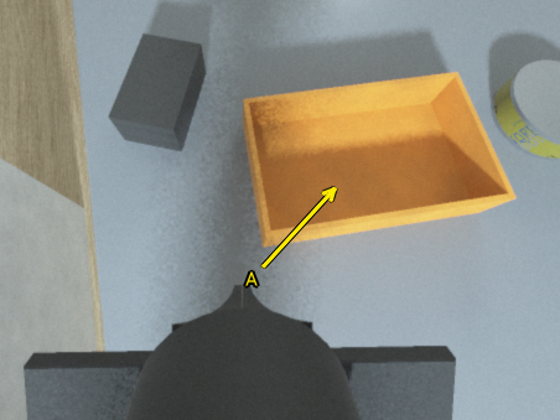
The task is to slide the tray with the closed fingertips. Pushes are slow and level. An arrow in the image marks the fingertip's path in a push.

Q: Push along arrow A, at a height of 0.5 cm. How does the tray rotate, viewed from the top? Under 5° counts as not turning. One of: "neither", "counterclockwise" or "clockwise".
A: clockwise
